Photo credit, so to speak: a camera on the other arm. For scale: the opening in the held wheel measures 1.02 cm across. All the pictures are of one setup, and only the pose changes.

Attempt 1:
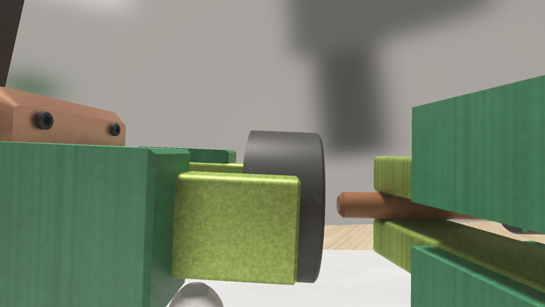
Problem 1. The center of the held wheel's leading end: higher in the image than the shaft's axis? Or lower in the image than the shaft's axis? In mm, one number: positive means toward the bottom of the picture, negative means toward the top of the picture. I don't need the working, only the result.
0
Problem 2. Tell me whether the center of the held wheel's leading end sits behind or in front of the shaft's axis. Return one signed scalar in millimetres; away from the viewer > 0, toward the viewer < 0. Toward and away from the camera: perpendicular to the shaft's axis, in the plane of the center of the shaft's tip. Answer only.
1
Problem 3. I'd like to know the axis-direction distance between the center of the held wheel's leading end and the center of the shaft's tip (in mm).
7 mm

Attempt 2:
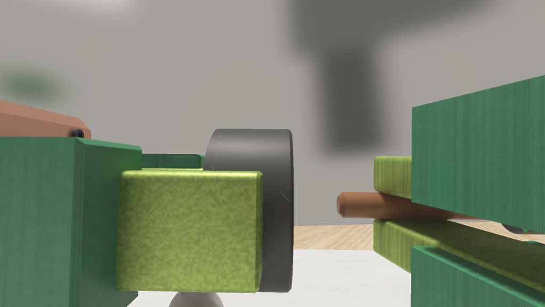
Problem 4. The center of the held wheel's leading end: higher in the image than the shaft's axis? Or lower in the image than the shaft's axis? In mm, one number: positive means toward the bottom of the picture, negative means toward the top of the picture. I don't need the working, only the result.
1
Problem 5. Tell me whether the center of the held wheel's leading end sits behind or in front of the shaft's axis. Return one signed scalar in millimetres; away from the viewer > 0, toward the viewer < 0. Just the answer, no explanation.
-6
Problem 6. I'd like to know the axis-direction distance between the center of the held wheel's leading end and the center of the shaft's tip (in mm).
15 mm

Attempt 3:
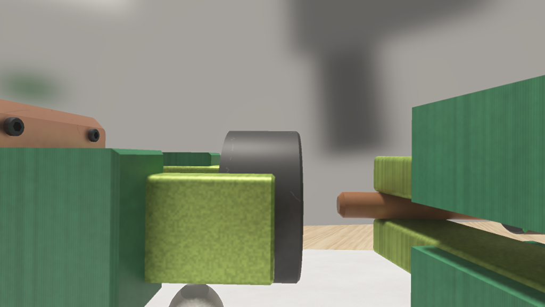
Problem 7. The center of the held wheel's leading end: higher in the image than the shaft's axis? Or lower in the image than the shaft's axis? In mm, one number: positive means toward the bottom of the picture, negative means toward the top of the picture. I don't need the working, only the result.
0
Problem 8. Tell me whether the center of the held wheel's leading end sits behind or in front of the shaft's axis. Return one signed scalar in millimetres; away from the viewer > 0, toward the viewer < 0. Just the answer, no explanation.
0
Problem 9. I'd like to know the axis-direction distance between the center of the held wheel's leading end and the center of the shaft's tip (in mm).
12 mm

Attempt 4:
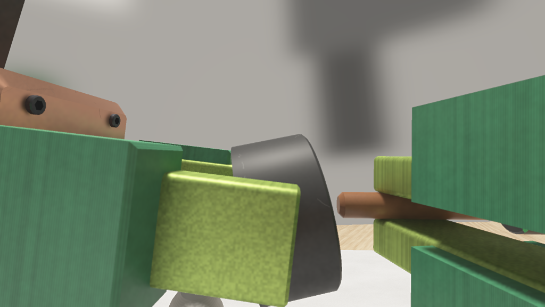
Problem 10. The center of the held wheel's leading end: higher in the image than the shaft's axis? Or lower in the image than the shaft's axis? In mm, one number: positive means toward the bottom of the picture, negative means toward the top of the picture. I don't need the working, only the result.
1
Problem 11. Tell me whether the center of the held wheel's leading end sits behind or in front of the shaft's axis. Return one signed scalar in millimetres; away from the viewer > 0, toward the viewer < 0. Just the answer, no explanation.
-4
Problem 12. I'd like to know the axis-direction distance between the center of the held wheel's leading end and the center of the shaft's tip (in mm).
7 mm

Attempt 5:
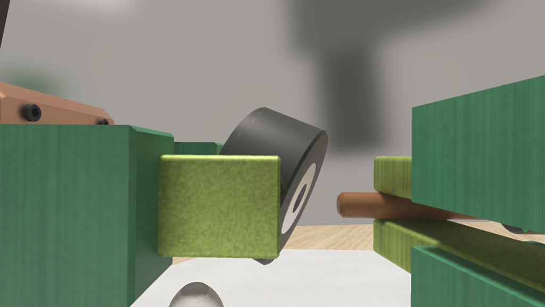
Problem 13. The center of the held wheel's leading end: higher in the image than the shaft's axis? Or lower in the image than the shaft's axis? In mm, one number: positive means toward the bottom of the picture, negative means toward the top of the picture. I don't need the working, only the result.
-2
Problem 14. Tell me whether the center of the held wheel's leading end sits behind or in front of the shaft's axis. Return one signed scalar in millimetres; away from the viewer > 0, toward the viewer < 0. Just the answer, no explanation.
1
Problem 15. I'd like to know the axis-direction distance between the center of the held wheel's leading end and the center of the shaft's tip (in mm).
12 mm

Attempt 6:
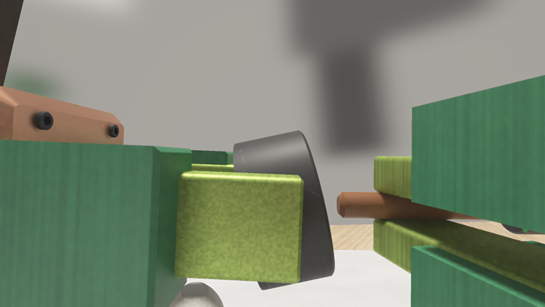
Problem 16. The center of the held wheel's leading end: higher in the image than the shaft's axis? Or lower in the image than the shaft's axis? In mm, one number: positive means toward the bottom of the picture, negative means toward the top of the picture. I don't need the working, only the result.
-1
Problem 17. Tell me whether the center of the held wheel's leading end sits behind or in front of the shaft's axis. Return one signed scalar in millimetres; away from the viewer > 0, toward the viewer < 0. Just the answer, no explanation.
2
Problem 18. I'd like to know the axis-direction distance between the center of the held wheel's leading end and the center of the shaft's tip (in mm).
7 mm
